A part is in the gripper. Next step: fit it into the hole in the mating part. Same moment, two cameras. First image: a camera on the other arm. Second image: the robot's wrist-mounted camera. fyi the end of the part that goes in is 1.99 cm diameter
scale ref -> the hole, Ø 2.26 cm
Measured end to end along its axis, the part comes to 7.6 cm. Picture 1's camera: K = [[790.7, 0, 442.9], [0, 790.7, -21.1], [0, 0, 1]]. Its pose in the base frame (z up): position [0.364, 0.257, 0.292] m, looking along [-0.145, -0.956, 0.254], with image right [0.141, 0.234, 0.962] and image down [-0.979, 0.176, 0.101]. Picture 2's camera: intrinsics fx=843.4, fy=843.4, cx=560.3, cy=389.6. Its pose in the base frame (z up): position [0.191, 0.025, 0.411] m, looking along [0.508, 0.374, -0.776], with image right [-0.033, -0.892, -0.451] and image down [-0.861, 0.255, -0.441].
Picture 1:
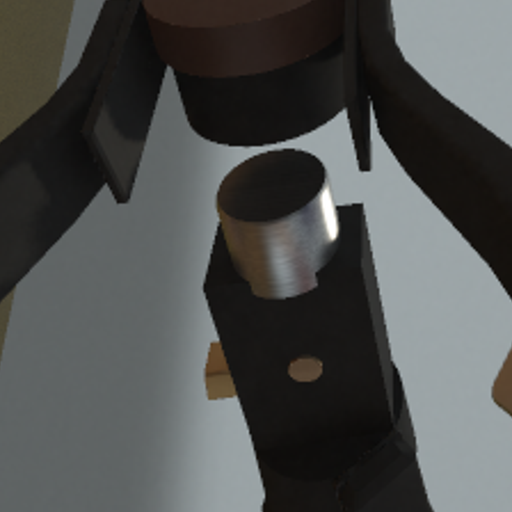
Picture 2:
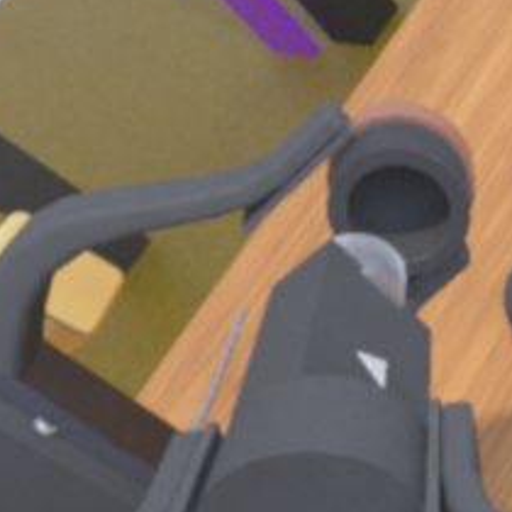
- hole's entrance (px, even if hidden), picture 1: (273, 94)
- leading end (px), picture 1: (271, 183)
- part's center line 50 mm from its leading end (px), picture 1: (320, 375)
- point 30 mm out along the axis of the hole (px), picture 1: (303, 219)
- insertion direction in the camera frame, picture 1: [-0.10, -0.89, -0.44]
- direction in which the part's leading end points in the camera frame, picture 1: [-0.10, -0.89, -0.44]
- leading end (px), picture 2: (359, 273)
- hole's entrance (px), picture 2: (399, 215)
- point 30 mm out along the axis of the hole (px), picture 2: (393, 284)
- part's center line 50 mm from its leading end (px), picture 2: (336, 422)
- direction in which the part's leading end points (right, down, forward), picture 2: [-0.11, -0.60, 0.79]
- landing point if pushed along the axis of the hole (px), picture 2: (363, 250)
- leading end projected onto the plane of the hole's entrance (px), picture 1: (259, 135)
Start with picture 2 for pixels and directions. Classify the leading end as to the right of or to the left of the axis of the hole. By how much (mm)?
left, 6.8 mm
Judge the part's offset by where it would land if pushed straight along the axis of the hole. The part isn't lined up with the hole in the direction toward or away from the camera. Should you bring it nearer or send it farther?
Nearer
